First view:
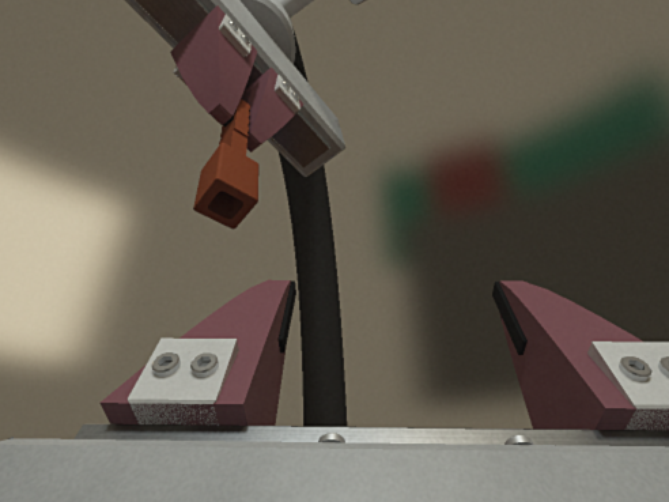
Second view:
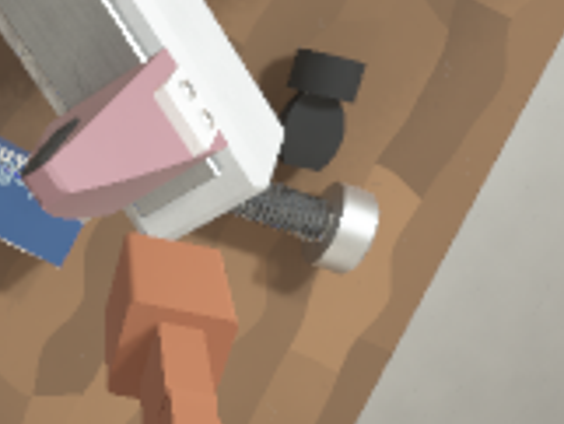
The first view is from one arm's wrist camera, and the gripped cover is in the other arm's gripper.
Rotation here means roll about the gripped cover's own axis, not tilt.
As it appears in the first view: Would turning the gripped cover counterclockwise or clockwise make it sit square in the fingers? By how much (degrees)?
12° clockwise
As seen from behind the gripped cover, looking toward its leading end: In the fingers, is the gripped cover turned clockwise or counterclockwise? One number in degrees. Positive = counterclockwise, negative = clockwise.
-12
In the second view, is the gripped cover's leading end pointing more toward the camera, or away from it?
Away
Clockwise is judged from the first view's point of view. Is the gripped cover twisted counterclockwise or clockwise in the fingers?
Counterclockwise
